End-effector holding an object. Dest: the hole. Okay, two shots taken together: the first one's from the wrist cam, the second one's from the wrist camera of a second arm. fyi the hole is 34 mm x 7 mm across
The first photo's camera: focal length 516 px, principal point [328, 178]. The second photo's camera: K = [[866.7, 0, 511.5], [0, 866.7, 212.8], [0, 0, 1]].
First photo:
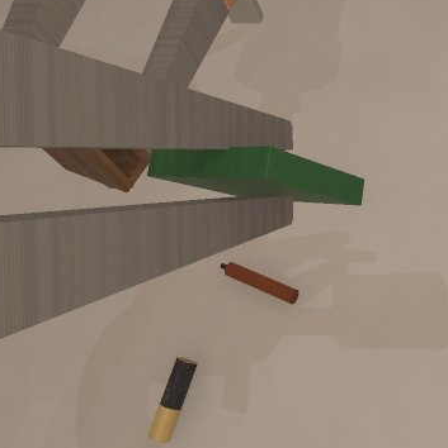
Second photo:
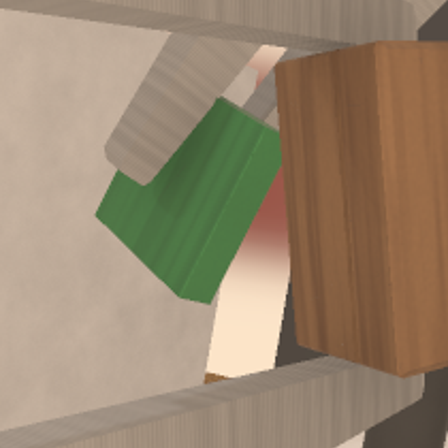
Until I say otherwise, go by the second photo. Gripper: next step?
Swing the object's back end 19° down in the image and 8° away from the camera, pivoting on its leading end. Turn it 24° clockwise, as seen from its back end. Shift the object 3.7 mm up in the image and 0.7 mm toward the camera. Then slide it straight in.
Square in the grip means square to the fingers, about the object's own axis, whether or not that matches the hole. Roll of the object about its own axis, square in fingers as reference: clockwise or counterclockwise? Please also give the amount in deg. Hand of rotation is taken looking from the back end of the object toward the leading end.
13° clockwise
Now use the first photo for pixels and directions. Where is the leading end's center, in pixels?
[204, 176]
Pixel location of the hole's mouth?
[105, 137]
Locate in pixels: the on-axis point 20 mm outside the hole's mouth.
[160, 155]
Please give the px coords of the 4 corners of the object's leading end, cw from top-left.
[151, 149], [251, 176], [248, 198], [146, 176]
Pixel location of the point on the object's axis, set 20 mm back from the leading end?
[258, 177]
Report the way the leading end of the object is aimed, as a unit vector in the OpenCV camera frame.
[-0.79, -0.02, 0.61]
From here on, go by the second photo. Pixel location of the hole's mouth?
[327, 201]
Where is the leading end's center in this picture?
[237, 218]
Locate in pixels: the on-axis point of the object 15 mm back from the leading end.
[199, 188]
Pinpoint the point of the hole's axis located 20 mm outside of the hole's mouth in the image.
[268, 198]
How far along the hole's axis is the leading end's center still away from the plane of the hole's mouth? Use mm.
32.9 mm
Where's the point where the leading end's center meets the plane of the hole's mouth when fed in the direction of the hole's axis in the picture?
[329, 226]
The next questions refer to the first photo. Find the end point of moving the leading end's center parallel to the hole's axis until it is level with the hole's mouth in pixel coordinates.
[112, 145]
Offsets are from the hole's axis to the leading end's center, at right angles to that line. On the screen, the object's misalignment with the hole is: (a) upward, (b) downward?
(b) downward
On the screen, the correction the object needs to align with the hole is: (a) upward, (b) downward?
(a) upward
